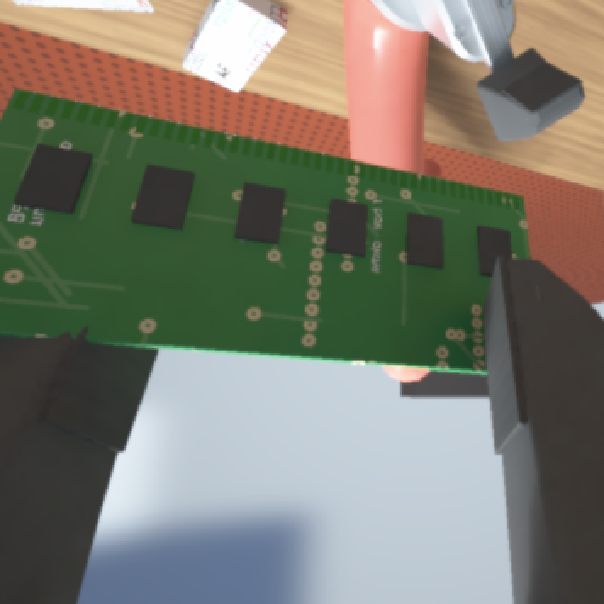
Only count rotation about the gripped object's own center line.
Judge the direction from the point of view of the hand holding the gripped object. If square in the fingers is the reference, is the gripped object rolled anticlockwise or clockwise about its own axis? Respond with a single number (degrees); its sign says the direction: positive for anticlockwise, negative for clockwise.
-16.7
